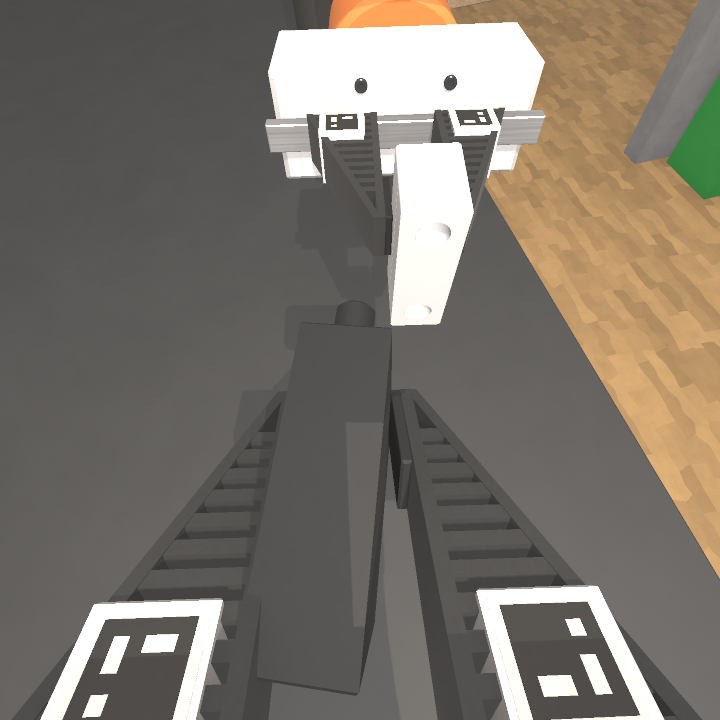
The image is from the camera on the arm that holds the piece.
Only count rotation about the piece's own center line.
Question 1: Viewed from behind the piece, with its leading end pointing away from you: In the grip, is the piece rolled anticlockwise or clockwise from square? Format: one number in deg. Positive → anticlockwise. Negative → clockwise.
+5.1
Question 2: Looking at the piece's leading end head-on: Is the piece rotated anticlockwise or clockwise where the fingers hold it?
clockwise
